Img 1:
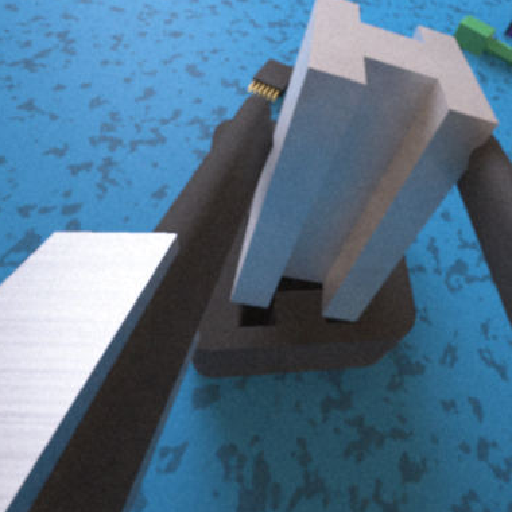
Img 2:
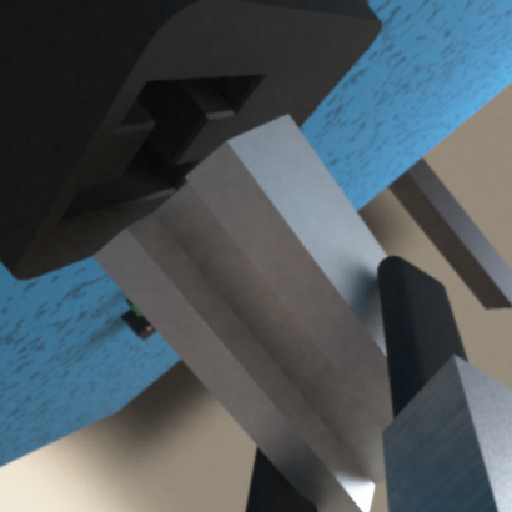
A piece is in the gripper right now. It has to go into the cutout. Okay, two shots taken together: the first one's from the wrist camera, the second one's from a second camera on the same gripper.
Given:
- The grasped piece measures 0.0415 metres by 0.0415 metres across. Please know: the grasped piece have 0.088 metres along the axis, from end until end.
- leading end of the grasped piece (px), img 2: (196,180)
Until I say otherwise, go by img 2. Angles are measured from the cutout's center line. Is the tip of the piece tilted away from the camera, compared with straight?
No
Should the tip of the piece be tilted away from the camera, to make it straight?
Yes
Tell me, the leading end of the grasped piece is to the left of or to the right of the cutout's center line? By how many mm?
right, 1 mm
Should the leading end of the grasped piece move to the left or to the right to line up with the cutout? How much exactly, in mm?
left, 1 mm
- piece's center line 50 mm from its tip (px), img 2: (324,346)
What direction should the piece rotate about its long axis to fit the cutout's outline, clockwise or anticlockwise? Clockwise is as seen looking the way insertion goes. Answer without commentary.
anticlockwise
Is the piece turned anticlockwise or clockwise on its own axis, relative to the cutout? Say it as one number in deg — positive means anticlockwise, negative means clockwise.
-8
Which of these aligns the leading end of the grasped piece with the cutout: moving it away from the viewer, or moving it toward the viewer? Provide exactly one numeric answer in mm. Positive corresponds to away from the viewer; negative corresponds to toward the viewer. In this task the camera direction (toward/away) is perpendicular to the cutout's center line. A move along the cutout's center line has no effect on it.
1
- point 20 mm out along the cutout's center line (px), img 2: (221,216)
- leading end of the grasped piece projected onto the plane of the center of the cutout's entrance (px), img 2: (166,144)
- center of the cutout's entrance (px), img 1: (300,265)
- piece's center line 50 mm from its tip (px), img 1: (345,159)
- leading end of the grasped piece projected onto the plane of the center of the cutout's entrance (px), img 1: (296,267)
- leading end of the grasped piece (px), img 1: (300,255)
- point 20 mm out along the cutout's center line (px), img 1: (308,241)
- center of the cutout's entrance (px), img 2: (165,148)
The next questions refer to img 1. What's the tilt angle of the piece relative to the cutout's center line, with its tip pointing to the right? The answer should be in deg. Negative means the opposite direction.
-6
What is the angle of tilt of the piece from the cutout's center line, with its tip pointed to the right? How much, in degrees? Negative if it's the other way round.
-6
